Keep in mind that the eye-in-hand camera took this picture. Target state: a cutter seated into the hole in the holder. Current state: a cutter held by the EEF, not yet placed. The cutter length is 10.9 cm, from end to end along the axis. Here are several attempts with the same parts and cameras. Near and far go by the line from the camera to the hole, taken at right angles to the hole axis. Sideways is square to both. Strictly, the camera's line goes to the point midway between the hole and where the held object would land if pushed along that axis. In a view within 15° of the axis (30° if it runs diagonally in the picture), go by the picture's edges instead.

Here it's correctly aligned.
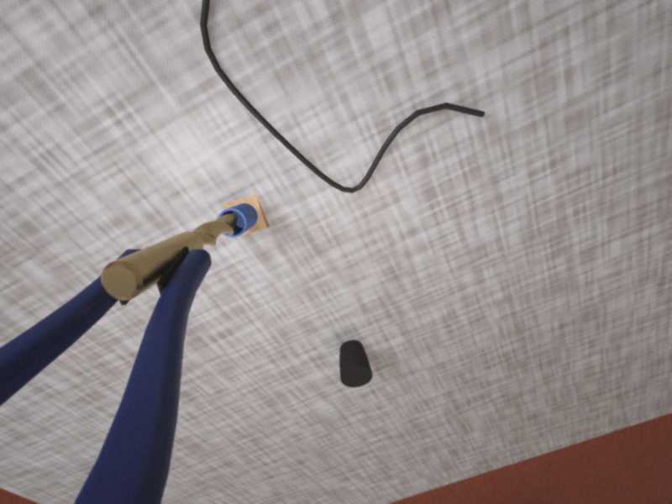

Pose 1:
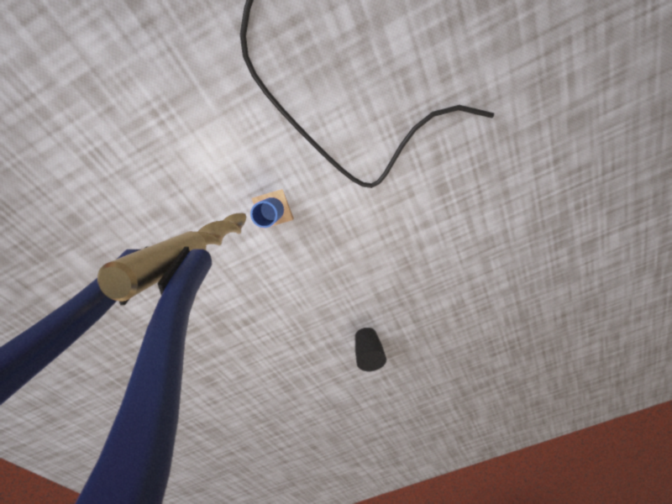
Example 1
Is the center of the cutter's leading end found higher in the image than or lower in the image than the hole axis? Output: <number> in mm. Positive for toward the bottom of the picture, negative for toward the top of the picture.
+1.5

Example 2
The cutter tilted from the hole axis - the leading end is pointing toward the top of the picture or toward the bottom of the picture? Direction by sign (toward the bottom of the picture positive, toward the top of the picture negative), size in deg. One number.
-1

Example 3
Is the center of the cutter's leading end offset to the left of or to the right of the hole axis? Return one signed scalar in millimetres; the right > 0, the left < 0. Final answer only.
-9.2

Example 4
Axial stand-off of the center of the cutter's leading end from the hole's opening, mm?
Hard to tell from nearly end-on: probably 2 to 26 mm. A look from the side would help.
